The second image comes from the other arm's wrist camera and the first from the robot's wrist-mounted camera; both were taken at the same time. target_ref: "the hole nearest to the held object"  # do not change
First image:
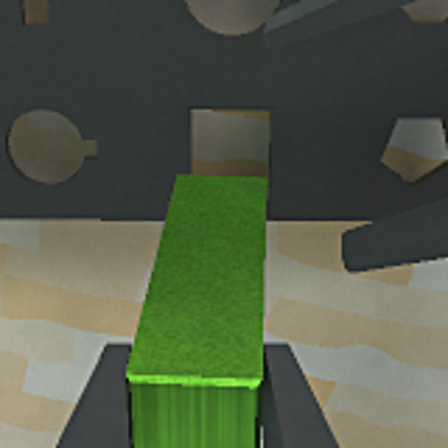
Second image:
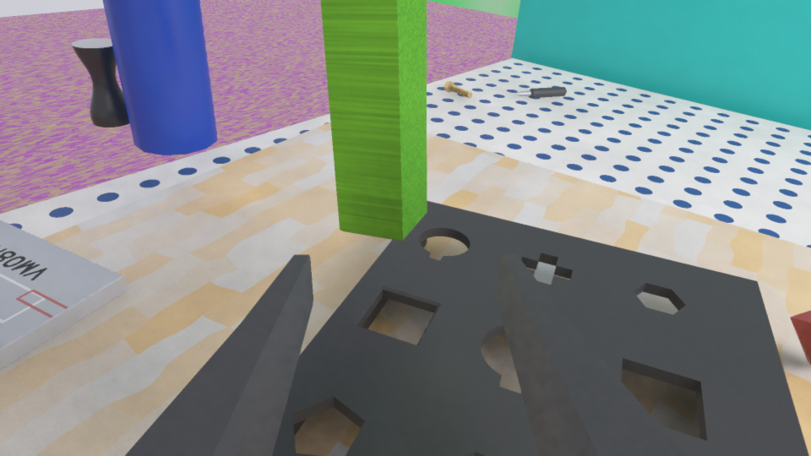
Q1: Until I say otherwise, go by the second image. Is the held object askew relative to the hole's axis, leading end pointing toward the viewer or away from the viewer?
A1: toward
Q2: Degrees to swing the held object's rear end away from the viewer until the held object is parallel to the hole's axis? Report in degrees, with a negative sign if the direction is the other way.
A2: -6
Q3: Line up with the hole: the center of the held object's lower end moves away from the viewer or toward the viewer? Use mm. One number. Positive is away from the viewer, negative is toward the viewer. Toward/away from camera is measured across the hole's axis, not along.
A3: -6.0
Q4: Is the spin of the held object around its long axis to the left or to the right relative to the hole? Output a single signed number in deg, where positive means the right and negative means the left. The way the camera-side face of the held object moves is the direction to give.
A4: 0
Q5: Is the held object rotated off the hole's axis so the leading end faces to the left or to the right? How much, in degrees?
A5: right, 5°
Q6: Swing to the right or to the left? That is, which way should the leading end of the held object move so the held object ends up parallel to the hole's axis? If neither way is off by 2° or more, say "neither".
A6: left
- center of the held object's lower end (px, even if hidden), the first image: [221, 215]
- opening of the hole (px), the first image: [230, 150]
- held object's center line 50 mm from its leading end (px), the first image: [209, 311]
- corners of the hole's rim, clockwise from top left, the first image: [191, 110], [271, 110], [269, 188], [191, 188]
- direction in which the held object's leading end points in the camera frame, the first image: [0.08, -0.50, 0.86]
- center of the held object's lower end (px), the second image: [384, 223]
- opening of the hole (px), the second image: [398, 313]
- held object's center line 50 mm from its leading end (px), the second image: [378, 80]
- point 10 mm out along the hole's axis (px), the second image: [400, 293]
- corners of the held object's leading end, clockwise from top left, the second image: [343, 231], [370, 207], [423, 215], [401, 241]
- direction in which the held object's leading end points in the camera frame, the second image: [0.02, 0.90, 0.44]
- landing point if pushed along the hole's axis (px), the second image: [381, 302]
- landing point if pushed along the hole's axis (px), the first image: [220, 178]
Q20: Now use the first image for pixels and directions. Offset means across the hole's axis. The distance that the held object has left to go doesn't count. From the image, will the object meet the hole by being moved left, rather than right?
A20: No
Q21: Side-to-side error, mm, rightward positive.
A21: -3.6 mm
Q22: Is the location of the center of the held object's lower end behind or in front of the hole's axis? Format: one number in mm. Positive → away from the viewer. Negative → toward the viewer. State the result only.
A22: +8.6
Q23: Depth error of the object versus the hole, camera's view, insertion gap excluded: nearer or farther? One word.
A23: farther
